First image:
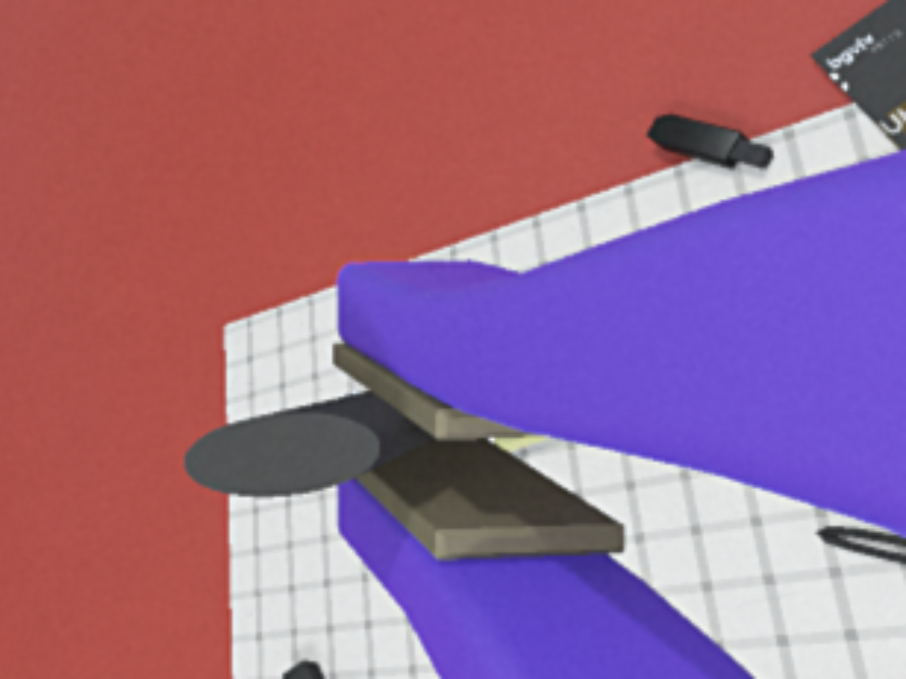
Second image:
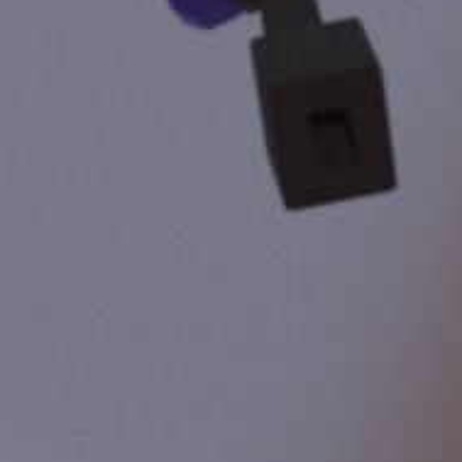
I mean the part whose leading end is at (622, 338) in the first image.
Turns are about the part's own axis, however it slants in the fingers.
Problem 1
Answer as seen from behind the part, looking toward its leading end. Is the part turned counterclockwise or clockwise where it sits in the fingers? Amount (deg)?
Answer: 16° counterclockwise
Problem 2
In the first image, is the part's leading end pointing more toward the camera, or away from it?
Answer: Away
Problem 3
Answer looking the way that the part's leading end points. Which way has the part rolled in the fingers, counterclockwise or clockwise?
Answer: Counterclockwise
